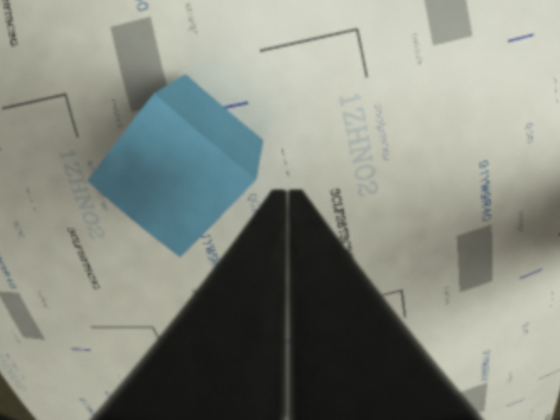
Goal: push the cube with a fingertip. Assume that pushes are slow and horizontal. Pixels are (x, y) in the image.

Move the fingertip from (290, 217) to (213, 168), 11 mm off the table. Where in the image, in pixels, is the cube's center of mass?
(181, 160)

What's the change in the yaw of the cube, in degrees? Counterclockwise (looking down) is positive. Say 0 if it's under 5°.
0
